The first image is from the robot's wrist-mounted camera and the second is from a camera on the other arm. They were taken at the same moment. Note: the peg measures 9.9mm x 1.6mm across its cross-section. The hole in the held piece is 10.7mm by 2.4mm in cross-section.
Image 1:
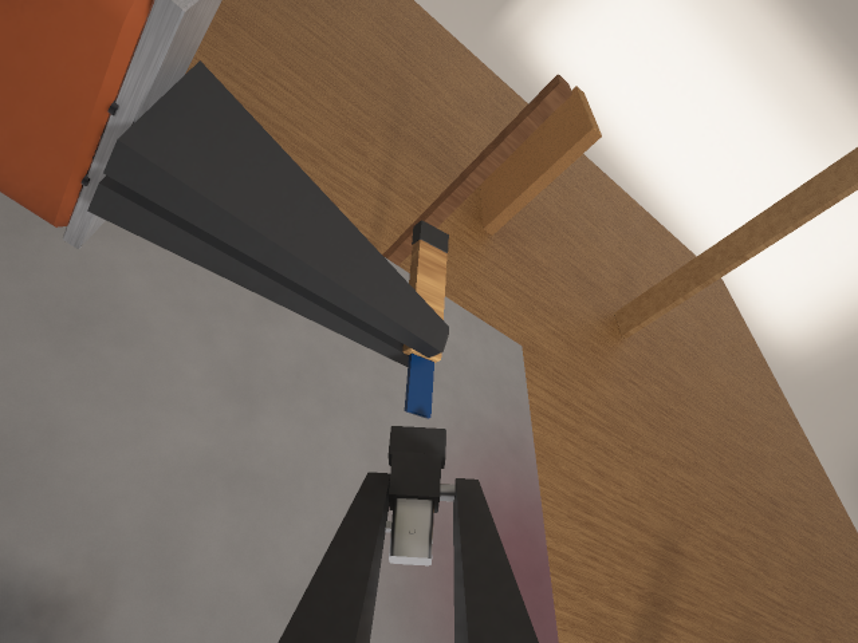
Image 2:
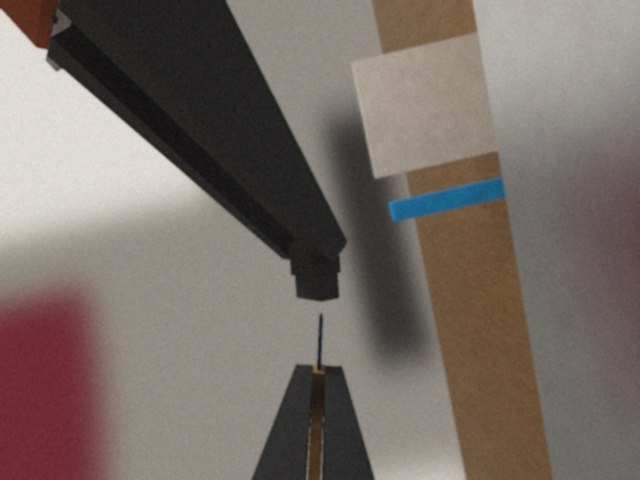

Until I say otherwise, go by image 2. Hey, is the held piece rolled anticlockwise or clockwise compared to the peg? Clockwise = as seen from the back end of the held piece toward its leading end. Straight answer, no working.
Anticlockwise

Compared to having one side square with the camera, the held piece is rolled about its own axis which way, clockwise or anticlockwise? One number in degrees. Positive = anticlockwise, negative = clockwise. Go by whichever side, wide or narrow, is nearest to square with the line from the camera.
36

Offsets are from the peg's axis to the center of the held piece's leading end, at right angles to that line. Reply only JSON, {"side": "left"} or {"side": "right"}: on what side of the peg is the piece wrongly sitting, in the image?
{"side": "left"}

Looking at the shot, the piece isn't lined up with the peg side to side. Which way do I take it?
Right

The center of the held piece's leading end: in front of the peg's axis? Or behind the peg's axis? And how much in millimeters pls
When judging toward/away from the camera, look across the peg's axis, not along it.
0.4 mm in front

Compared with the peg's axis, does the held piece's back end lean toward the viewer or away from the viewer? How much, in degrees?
4° toward

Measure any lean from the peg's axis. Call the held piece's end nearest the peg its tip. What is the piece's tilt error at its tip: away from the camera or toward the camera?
The tip is off by 4° away from the camera.
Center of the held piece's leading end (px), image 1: (418, 433)
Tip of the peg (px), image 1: (417, 415)
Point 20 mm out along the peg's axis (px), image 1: (413, 476)
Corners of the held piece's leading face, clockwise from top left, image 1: (390, 425), (446, 428), (445, 441), (391, 437)
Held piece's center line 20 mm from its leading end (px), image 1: (414, 494)
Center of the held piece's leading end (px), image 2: (317, 298)
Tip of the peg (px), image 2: (321, 314)
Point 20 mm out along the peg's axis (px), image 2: (323, 264)
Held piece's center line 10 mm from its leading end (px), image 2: (315, 272)
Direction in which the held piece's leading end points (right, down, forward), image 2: [0.07, 1.00, 0.04]
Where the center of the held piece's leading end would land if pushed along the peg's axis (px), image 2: (316, 314)
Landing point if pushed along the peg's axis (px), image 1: (419, 413)

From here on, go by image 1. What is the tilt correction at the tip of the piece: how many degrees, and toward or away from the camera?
8° toward the camera
